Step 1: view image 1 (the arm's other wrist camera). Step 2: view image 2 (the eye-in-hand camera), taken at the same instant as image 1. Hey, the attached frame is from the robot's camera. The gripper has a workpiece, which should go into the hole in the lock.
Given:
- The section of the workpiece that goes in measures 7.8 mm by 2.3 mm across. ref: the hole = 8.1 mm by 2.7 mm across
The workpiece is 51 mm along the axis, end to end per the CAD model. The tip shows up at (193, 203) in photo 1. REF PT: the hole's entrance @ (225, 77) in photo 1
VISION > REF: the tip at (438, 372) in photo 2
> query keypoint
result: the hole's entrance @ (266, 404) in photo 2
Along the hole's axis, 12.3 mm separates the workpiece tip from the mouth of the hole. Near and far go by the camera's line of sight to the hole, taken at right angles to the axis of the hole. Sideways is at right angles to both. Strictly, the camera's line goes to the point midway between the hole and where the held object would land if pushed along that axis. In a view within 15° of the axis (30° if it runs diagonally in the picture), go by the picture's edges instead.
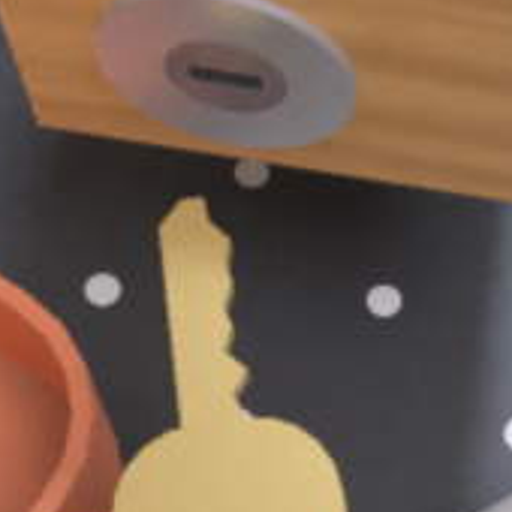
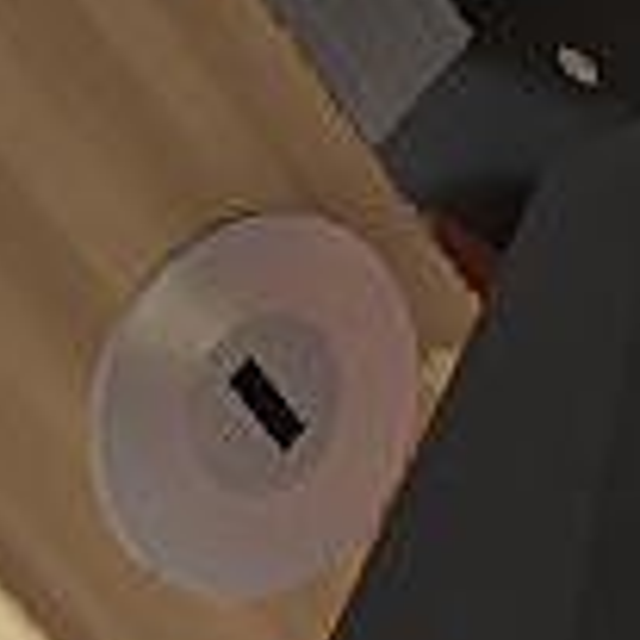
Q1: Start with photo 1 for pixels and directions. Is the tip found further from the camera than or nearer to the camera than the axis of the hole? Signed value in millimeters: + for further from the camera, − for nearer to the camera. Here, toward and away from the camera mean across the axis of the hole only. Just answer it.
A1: 7.5
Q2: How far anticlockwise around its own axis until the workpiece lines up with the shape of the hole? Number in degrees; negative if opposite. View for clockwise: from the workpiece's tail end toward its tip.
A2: -4
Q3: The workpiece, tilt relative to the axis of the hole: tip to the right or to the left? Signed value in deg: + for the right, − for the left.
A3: -17
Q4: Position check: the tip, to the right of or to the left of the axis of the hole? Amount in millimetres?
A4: left, 0.5 mm
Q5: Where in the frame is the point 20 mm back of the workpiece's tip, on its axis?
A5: (212, 366)
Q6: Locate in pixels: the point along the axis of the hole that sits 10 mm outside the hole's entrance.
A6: (208, 155)
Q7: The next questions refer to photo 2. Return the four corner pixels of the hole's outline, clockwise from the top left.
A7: (249, 354), (306, 426), (283, 453), (226, 381)
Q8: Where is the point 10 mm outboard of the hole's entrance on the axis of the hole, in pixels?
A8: (345, 425)
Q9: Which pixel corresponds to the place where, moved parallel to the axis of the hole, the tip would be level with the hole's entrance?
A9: (340, 349)
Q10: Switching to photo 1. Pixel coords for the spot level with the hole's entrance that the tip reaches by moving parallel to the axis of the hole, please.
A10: (214, 110)
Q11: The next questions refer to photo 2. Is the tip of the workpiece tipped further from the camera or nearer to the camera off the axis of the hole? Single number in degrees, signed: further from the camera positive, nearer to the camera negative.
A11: 15
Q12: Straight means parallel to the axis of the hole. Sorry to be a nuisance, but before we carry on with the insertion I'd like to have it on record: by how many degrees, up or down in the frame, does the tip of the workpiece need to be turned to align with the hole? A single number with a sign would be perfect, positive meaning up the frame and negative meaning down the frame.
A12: +9°
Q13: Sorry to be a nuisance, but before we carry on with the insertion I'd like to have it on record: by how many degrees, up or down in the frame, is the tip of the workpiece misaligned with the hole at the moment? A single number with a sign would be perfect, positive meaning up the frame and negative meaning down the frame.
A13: -9°
